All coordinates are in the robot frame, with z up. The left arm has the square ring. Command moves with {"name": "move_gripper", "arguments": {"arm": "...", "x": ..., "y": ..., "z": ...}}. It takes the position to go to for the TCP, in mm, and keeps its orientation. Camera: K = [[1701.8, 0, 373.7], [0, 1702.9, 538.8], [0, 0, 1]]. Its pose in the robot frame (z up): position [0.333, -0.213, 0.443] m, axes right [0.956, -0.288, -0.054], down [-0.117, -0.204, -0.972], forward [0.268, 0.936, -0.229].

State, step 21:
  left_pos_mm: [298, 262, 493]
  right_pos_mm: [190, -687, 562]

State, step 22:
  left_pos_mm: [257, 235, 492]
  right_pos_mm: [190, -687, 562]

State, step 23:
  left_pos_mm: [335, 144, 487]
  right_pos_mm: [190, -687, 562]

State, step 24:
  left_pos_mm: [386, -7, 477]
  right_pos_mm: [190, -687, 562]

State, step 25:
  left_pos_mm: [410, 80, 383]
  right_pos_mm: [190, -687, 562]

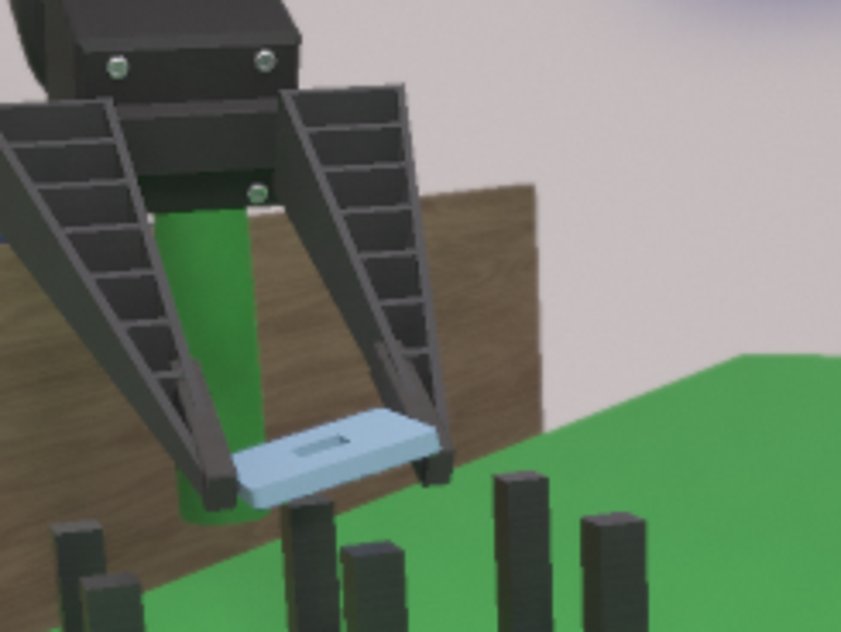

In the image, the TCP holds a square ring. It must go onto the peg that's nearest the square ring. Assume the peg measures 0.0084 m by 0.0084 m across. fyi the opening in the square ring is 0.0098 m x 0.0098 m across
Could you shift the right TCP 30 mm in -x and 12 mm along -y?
{"name": "move_gripper", "arguments": {"arm": "right", "x": 160, "y": -699, "z": 562}}
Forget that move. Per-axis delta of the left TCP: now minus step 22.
[153, -155, -109]
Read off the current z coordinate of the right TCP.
562
